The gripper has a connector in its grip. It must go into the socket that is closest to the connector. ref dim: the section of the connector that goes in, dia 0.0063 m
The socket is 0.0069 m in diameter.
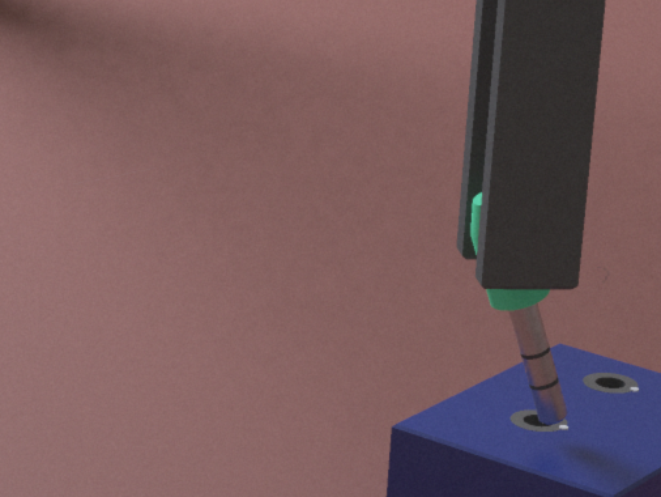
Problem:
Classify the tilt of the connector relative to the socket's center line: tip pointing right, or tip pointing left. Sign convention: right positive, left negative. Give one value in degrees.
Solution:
18.5

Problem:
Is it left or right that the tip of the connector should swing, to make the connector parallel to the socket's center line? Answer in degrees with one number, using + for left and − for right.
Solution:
18.5

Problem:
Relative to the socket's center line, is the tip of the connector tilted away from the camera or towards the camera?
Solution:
away

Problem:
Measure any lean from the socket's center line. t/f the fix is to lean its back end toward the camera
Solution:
false

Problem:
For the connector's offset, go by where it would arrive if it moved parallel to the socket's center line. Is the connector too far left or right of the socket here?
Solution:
right

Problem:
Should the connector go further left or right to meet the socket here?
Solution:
left

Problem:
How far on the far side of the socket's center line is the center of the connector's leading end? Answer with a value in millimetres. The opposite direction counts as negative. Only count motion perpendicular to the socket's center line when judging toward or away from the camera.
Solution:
-10.1
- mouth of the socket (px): (538, 420)
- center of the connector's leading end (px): (554, 419)
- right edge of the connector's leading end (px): (564, 417)
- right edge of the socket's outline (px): (554, 422)
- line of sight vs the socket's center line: 68.0 degrees
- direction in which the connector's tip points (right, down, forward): [0.28, 0.88, 0.37]
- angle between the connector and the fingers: 19.6 degrees
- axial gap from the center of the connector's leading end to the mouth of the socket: 4.7 mm
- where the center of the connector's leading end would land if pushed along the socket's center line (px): (552, 439)
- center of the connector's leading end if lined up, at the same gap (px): (540, 400)
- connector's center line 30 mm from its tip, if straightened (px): (566, 287)
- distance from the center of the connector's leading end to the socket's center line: 10.6 mm
